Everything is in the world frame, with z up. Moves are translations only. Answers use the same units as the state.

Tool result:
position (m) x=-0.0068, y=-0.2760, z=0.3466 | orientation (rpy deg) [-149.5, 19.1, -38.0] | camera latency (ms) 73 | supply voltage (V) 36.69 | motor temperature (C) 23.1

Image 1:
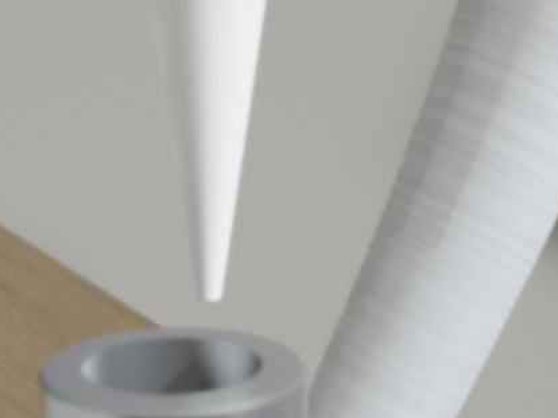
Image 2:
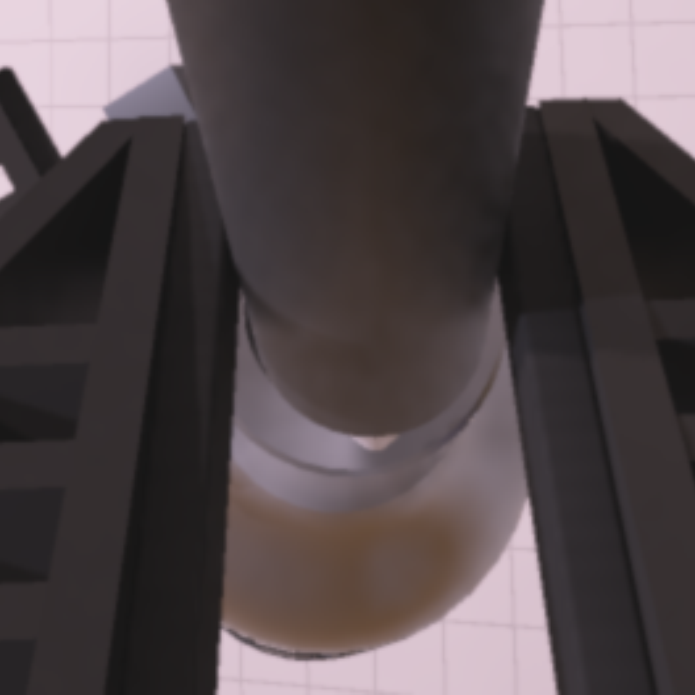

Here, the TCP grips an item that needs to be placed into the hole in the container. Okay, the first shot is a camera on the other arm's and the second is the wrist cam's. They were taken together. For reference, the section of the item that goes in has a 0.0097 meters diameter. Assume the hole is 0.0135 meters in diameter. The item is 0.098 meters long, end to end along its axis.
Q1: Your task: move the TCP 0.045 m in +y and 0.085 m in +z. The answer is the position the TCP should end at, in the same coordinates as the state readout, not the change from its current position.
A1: x=-0.0068, y=-0.2310, z=0.4316
